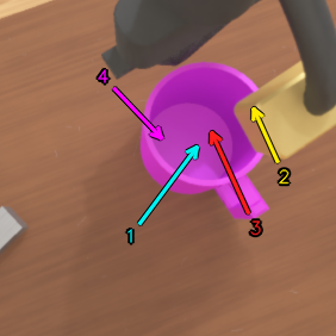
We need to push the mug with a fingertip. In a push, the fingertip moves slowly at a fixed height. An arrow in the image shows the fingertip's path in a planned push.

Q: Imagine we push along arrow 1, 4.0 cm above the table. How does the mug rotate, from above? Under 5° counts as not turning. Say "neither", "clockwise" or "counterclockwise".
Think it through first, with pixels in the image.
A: The push goes from (139, 223) to (196, 147).
In the image, it goes mostly up.
The center of mass is at (199, 144).
The push's line passes through the center of mass.
Pushing up, through the center of mass, slides it with almost no turn.
Answer: neither
